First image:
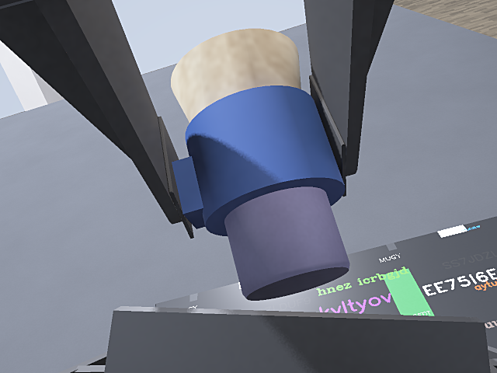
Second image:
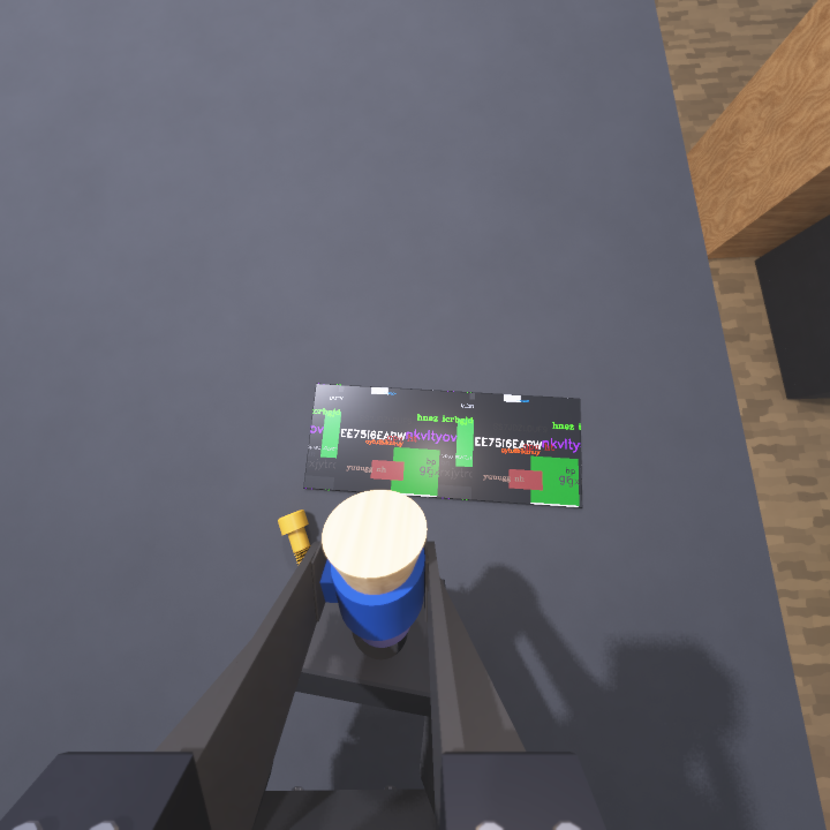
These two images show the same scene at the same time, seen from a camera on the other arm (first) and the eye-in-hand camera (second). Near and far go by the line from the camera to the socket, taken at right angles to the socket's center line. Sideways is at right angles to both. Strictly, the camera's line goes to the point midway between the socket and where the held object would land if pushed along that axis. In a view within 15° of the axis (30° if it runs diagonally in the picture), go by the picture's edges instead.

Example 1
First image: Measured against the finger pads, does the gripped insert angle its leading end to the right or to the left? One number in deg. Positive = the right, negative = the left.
0
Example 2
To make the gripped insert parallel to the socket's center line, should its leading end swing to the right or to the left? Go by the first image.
left
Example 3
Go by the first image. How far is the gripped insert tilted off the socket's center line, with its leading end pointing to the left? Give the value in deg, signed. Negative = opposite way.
-17
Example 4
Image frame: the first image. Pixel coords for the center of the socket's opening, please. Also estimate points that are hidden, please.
(299, 324)
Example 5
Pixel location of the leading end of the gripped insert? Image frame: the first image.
(297, 284)
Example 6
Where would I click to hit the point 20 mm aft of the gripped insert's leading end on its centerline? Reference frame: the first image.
(268, 184)
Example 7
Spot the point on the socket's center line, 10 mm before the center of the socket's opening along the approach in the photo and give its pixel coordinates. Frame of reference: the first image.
(299, 268)
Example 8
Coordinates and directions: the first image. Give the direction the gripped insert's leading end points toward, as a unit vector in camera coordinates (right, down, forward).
[0.25, 0.90, -0.36]
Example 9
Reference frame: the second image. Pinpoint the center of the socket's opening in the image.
(380, 624)
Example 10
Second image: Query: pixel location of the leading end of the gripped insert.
(384, 615)
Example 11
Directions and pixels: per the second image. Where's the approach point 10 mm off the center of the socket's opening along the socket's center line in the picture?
(387, 610)
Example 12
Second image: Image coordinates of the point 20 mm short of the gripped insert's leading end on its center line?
(381, 582)
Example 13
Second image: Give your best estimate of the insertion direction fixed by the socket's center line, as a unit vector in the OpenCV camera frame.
[-0.30, 0.83, 0.47]
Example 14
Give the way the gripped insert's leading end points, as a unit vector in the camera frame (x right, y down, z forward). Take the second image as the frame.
[0.00, 0.86, 0.52]
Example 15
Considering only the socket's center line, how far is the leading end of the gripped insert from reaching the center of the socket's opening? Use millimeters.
7.0 mm
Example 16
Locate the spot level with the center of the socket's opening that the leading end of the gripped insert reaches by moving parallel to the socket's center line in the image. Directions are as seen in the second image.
(379, 625)
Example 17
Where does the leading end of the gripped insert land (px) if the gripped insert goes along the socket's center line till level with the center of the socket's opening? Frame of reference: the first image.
(297, 324)
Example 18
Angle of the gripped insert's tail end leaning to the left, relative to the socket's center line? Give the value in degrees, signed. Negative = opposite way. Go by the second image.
+15
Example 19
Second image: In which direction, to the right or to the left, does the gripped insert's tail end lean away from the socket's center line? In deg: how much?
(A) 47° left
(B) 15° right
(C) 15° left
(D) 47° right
C
